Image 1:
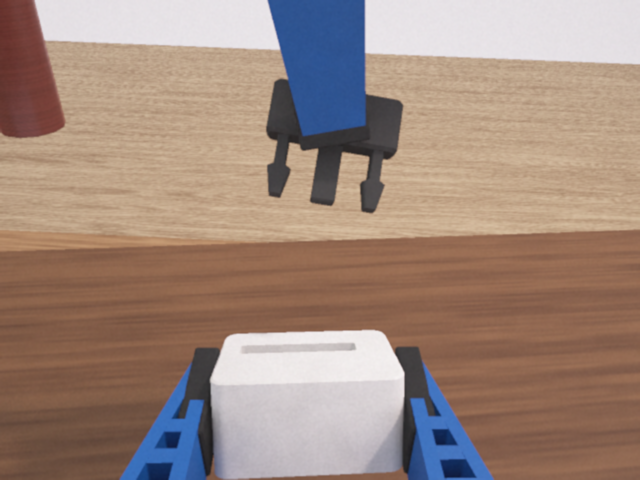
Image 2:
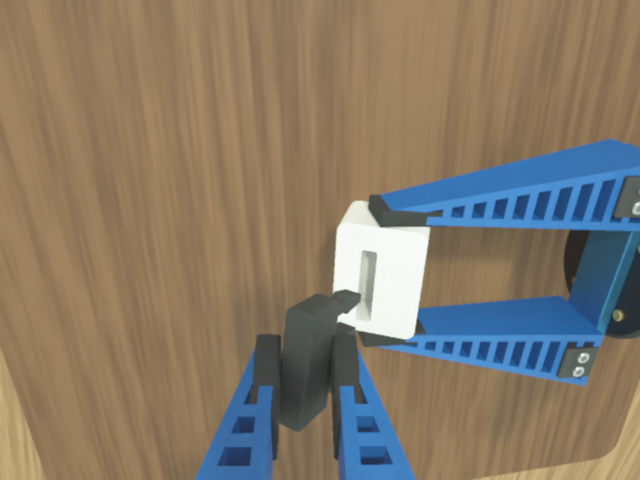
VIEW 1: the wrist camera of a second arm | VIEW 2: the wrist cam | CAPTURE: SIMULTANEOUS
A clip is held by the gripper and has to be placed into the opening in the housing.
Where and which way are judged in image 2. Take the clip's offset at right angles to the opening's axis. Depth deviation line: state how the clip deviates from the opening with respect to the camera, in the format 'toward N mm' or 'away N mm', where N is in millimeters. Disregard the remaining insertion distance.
toward 6.9 mm
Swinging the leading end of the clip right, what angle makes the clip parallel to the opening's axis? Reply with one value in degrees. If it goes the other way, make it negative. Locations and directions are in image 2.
-19
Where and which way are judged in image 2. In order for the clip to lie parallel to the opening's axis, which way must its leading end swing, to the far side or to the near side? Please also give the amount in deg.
7° to the near side
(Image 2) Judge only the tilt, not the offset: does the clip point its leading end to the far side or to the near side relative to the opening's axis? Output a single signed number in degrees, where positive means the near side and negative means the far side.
-7
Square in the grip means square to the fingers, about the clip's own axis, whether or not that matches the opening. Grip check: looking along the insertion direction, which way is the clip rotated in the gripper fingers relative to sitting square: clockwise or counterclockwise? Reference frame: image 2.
Clockwise
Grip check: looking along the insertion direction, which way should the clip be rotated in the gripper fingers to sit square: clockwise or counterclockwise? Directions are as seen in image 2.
Counterclockwise
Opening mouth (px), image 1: (298, 347)
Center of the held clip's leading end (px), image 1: (321, 202)
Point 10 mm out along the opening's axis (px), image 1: (298, 314)
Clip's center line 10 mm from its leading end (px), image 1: (327, 168)
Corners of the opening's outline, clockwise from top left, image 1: (241, 345), (354, 342), (357, 350), (239, 354)
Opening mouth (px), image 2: (366, 287)
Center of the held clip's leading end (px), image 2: (347, 332)
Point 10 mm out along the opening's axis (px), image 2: (361, 299)
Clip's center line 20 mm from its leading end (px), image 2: (315, 355)
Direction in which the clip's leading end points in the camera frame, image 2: [0.51, -0.18, 0.84]
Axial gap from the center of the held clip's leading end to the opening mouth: 42.2 mm
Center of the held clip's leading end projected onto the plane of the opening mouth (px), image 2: (368, 272)
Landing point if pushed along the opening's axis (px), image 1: (322, 347)
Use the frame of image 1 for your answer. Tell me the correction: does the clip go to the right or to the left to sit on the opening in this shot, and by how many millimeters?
To the left, 7.0 millimeters
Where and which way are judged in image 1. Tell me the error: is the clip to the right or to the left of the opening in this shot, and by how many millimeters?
To the right, 7.0 millimeters
